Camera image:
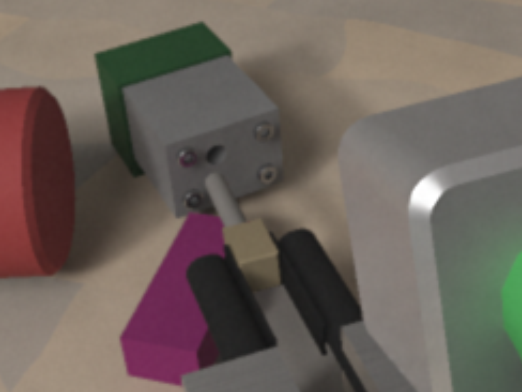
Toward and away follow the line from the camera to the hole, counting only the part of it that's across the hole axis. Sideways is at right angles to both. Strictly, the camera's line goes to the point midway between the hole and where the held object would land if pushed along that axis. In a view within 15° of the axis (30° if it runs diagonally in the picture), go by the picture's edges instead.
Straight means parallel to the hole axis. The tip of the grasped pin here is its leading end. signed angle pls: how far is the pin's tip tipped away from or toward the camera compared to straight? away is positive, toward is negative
+10°

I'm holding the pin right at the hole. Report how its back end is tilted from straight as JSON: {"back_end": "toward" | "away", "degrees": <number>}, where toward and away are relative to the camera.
{"back_end": "toward", "degrees": 10}

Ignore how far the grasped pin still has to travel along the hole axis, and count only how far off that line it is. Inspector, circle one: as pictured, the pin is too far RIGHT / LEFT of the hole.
Left

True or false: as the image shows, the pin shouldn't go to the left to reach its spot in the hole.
True

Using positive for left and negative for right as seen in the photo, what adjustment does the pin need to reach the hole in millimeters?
-4.9 mm

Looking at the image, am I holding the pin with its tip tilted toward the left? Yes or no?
No

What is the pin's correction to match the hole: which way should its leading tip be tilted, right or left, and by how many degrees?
Left, 6 degrees

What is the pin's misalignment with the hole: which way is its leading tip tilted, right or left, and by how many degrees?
Right, 6 degrees
